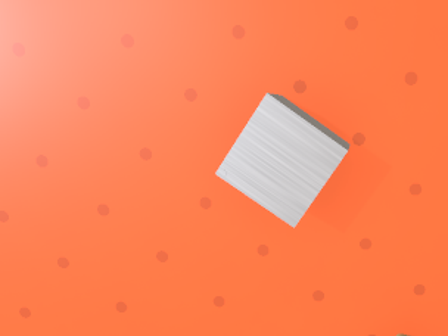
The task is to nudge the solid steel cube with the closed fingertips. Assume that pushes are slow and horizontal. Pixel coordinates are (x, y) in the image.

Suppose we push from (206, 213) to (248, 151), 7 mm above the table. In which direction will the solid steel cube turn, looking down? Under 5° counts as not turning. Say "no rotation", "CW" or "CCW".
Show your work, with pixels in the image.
In the image, it goes mostly up.
The center of mass is at (287, 158). Projected to the push's height, it's at (291, 155).
The push's line passes left of the center of mass.
Pushing up, left of the center of mass, turns it clockwise.
Answer: CW
